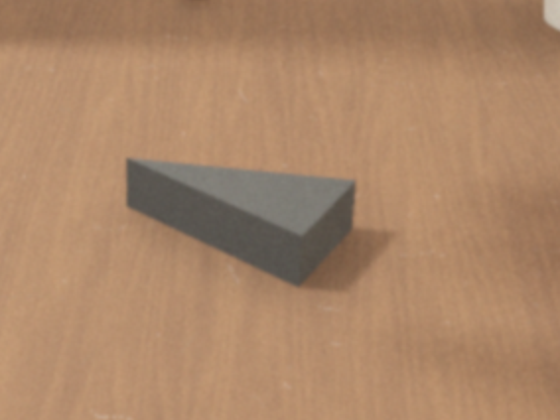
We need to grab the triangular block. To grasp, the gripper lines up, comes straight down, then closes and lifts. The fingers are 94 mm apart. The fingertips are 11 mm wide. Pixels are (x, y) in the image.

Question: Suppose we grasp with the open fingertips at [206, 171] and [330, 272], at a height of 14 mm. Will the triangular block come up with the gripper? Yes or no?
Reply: Yes
